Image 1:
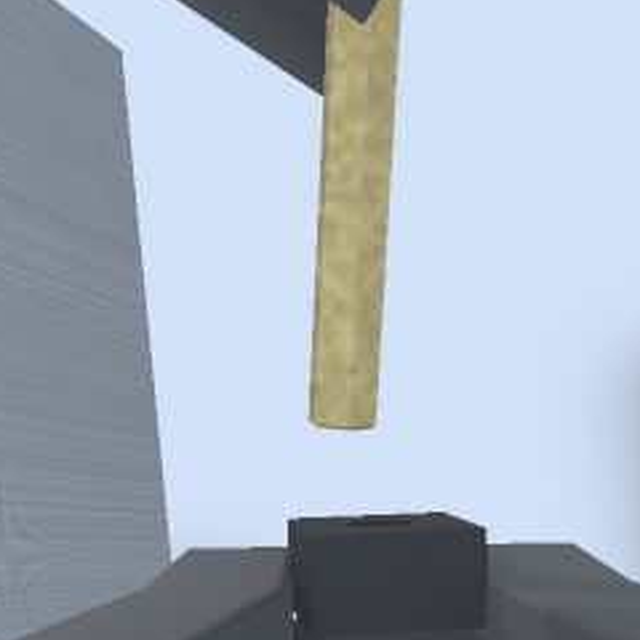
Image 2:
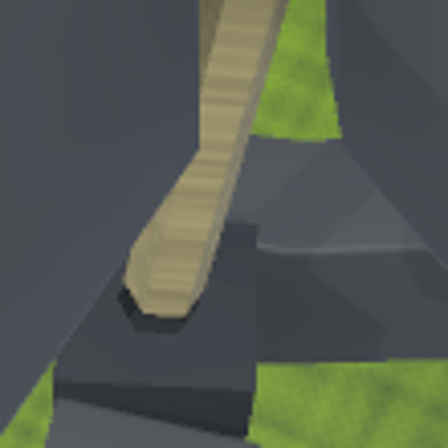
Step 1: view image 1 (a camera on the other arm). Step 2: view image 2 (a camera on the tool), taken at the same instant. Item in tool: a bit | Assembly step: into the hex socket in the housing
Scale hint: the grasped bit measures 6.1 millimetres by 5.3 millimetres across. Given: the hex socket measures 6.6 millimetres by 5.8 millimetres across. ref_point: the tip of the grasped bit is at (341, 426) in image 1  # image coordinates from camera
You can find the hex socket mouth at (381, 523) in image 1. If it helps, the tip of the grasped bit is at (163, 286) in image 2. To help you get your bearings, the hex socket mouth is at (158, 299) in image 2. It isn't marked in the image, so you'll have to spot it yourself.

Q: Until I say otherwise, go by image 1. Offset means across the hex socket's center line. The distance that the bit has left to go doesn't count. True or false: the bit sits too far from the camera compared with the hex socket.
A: False
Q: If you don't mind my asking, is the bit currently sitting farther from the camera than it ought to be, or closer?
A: closer
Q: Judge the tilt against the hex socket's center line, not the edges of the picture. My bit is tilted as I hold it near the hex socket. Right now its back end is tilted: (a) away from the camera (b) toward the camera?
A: b
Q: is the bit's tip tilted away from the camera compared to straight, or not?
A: yes
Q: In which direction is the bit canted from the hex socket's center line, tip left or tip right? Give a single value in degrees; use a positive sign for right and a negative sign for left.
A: -5
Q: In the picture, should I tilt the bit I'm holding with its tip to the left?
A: No
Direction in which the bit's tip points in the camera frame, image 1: [-0.06, 0.96, 0.27]
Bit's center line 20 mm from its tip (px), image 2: (205, 128)
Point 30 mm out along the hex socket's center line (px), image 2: (178, 87)
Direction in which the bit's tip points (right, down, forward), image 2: [-0.16, 0.67, 0.73]
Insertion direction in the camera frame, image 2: [-0.07, 0.62, 0.78]
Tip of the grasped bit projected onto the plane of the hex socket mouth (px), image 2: (158, 338)
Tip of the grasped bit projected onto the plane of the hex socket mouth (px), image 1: (344, 524)
